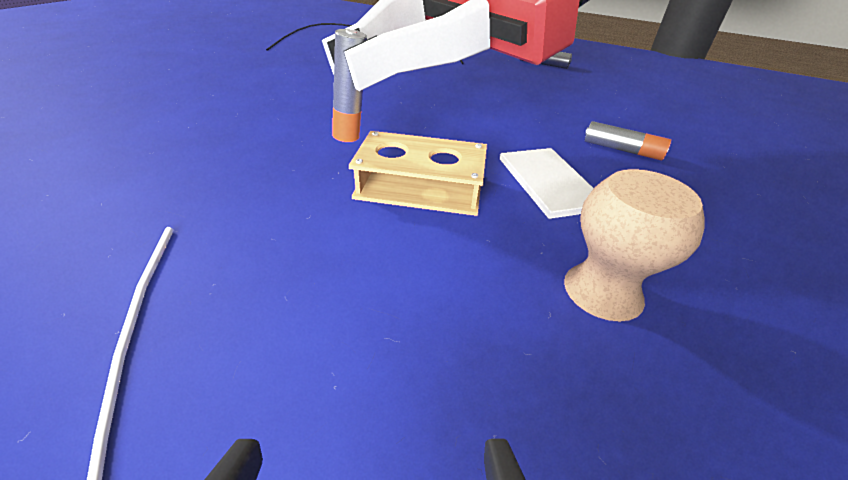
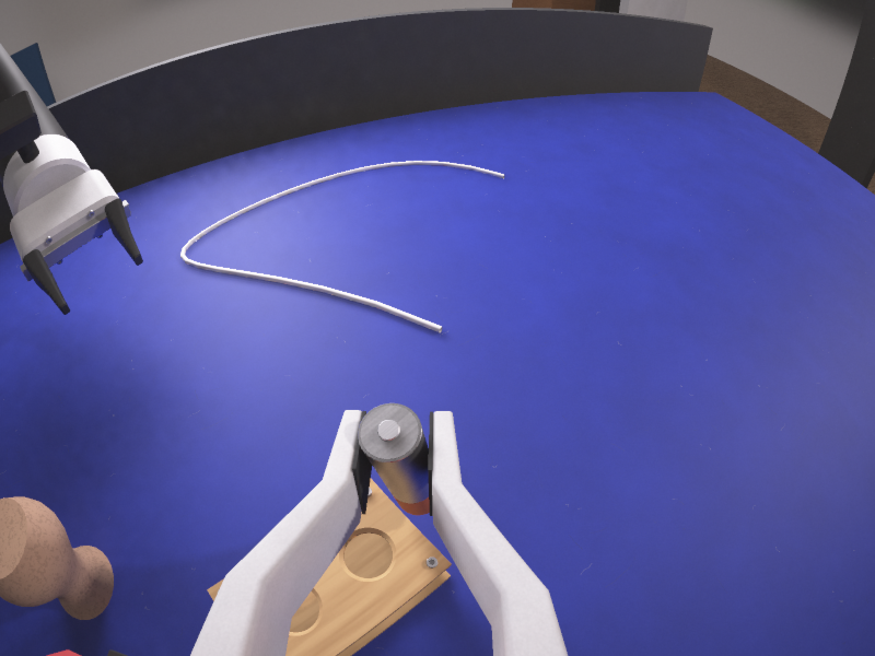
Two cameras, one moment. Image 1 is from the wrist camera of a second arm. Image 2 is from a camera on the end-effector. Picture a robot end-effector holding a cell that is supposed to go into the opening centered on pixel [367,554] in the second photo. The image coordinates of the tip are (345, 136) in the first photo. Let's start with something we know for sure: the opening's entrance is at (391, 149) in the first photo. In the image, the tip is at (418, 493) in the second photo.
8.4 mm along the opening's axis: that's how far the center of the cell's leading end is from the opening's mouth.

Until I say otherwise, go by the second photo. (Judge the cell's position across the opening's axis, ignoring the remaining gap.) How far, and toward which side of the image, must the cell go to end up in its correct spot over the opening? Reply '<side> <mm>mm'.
left 26.9mm

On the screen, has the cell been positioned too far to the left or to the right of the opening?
It has been positioned too far to the right.

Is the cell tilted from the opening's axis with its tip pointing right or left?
Right

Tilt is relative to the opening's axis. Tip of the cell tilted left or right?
Right

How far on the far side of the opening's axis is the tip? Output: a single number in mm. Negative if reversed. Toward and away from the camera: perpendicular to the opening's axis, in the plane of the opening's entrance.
+16.6

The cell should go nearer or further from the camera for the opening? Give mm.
Nearer, 16.6 mm.

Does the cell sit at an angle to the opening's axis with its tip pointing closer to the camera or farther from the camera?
Farther

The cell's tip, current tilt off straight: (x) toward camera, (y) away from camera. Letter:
y
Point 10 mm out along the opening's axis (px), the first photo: (391, 136)
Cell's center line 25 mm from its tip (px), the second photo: (409, 475)
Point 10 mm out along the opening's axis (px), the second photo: (363, 547)
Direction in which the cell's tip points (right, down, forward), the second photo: [0.08, 0.61, 0.79]
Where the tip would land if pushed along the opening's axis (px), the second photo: (419, 501)
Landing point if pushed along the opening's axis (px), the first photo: (347, 147)

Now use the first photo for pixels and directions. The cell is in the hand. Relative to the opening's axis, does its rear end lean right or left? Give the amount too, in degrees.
8° right

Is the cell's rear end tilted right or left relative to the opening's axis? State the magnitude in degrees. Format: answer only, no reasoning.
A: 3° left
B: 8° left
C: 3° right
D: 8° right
D

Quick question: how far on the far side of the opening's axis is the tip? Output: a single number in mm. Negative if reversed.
+5.4
